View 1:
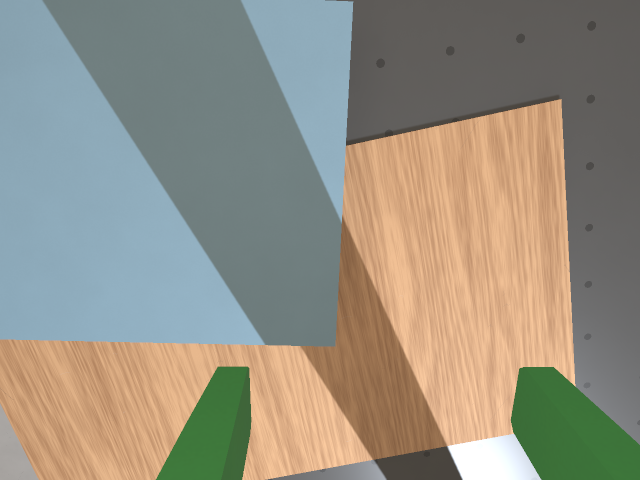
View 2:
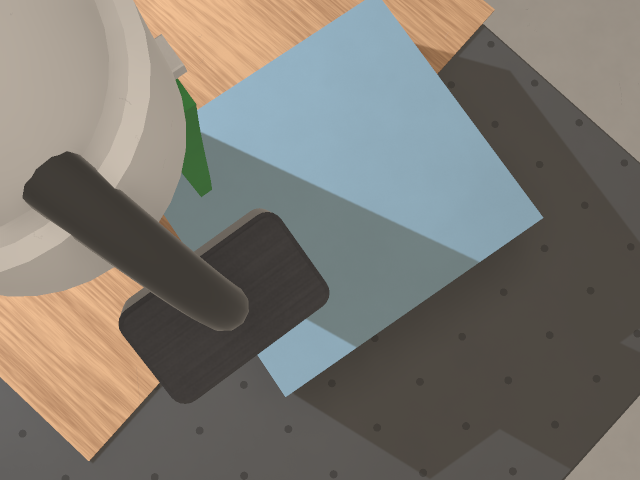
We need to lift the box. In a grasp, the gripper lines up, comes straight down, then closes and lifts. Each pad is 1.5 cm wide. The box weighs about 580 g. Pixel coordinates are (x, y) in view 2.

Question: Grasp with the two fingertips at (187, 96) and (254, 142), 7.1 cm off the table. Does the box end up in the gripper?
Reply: No.
